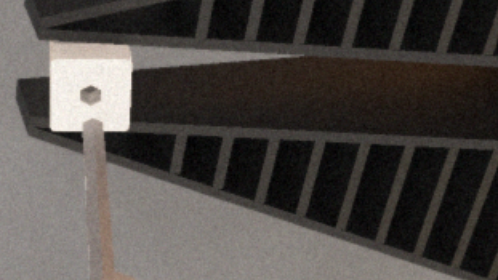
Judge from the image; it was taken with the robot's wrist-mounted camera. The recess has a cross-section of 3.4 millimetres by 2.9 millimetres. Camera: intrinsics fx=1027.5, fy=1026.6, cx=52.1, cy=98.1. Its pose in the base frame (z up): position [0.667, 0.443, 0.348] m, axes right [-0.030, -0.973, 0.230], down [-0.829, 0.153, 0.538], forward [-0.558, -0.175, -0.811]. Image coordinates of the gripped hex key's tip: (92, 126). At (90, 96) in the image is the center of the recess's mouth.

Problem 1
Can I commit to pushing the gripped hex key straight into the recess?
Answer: Yes. It's lined up and straight, so push it straight in.
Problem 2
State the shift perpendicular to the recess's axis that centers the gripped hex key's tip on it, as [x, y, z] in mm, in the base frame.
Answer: [0.1, 0.0, 0.0]
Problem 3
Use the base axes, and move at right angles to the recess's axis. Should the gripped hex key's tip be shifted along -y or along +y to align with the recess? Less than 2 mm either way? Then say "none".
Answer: none
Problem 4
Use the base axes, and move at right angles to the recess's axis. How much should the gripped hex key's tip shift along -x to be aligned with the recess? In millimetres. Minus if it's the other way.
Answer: 0
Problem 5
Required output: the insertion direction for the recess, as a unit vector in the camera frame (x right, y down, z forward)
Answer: [0.00, -0.51, 0.86]
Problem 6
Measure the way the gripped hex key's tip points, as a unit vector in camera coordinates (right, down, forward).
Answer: [0.00, -0.51, 0.86]
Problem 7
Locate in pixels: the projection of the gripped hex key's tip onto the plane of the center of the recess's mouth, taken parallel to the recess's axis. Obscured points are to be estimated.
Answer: (90, 96)
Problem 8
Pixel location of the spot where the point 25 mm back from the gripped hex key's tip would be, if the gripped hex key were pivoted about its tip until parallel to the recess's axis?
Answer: (100, 247)
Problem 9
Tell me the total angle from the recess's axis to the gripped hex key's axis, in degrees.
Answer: 0 deg
